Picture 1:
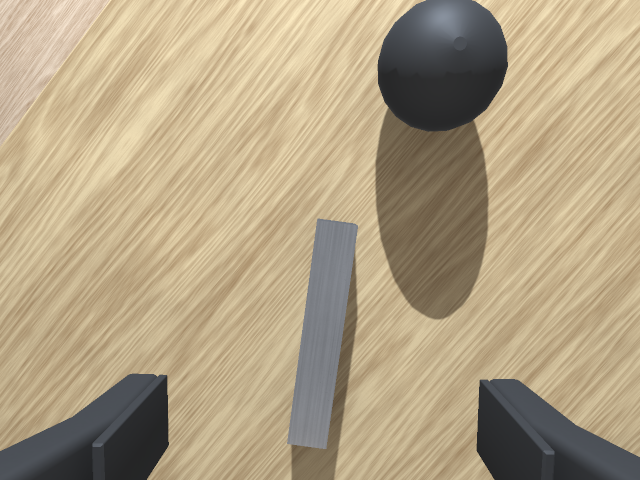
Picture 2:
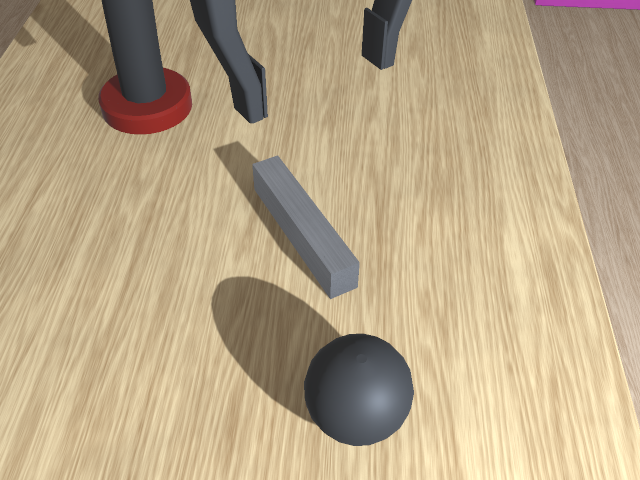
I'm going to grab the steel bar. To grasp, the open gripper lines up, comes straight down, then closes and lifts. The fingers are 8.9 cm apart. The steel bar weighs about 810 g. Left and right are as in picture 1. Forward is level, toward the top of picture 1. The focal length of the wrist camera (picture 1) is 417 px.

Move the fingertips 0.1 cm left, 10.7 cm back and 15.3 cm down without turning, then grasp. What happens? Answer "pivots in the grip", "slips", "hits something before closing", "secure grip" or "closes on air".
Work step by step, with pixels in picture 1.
Open fingertips: [256, 451] and [388, 453]
Their height above the table: 0.9 cm
Way in: clear.
Between the pads: nothing. They close 0.5 cm to the side of it.
Answer: closes on air

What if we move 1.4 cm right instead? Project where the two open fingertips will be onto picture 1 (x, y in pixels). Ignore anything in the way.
[217, 410] and [526, 415]

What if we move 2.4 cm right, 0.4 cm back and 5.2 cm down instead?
[272, 357] and [488, 360]

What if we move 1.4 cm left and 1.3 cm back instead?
[121, 453] and [426, 458]
